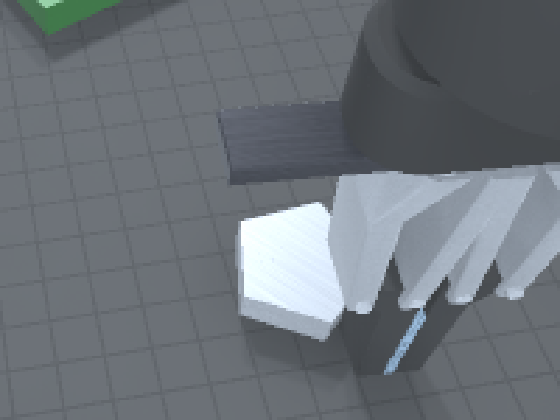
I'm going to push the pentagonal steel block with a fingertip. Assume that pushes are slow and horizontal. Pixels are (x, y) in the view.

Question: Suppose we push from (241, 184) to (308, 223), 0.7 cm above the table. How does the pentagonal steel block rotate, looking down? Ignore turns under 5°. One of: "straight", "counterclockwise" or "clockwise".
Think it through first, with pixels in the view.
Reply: In the view, it goes mostly right.
The center of mass is at (298, 269).
The push's line passes above the center of mass.
Pushing right, above the center of mass, turns it clockwise.
Answer: clockwise
